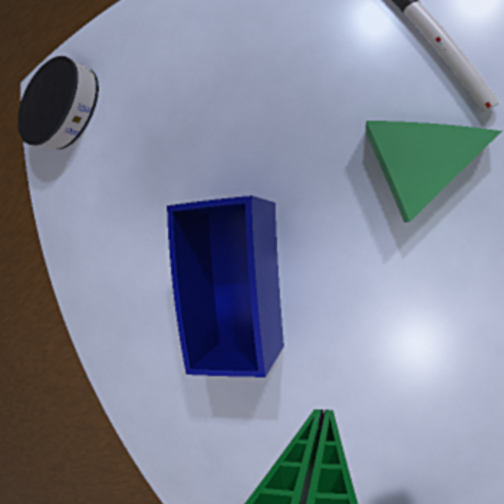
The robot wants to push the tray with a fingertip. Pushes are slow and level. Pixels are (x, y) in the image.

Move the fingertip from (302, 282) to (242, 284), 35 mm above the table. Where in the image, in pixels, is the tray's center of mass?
(231, 282)

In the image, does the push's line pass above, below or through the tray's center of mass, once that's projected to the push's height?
Through it

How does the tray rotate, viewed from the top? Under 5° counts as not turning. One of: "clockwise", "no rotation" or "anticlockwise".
no rotation
